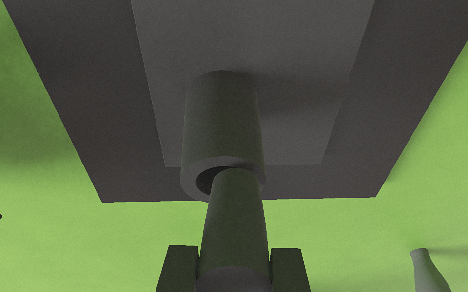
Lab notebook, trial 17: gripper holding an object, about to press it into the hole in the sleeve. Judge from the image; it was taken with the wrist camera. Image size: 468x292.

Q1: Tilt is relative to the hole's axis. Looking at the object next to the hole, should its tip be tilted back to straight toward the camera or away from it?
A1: Its tip should be tilted back toward the camera.
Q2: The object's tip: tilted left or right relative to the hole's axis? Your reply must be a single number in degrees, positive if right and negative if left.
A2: 3
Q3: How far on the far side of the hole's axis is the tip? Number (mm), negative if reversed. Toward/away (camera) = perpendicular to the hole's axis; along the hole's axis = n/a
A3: -4.2
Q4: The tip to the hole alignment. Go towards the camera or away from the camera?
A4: Away
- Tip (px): (236, 185)
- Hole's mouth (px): (223, 182)
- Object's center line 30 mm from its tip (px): (234, 261)
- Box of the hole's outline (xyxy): [195, 166, 250, 197]
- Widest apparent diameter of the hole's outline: 55 px
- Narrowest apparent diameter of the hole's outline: 31 px
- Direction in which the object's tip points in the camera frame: [0.02, -0.61, 0.79]
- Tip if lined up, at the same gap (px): (223, 192)
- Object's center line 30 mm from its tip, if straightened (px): (240, 274)
